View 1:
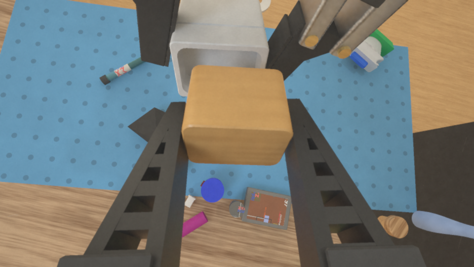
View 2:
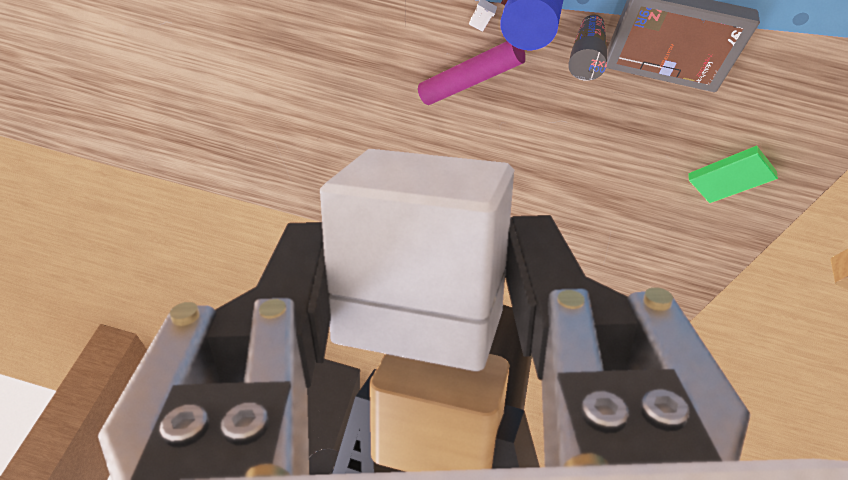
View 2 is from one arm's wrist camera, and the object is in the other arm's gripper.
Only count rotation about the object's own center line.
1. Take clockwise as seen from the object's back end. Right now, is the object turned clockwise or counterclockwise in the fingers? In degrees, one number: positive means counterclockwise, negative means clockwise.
-5

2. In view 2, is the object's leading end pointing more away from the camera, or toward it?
toward

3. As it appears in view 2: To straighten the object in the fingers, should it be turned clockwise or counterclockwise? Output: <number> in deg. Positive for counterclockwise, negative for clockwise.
-5

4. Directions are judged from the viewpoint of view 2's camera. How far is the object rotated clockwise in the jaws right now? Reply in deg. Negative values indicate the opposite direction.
-5
